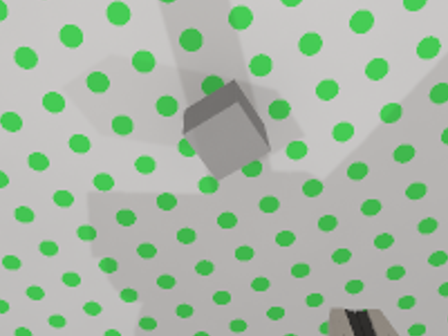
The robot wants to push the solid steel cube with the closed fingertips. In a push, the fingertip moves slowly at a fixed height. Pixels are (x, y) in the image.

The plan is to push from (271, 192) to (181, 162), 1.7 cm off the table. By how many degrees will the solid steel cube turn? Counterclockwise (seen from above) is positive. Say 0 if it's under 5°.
-36
